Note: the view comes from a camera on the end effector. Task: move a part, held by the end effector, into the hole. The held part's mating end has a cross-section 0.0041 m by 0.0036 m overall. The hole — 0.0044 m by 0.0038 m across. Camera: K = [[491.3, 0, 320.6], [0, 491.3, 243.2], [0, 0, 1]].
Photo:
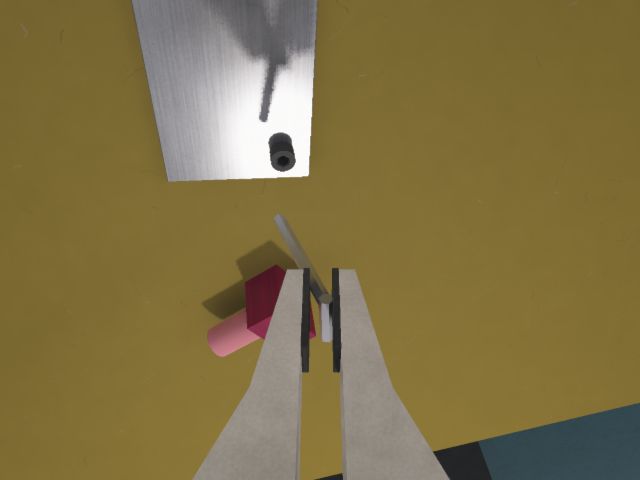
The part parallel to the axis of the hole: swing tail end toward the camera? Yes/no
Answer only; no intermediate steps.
no
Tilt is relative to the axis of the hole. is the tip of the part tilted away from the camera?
yes
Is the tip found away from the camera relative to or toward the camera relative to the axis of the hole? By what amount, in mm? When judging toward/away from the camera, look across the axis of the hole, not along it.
away, 6.1 mm
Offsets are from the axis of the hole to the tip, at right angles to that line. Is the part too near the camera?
No
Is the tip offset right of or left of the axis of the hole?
left
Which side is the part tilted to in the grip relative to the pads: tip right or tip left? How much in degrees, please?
left, 22.0°
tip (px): [278, 218]
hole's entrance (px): [283, 161]
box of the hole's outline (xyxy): [277, 156, 288, 166]
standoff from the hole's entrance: 22.4 mm
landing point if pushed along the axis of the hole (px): [273, 176]
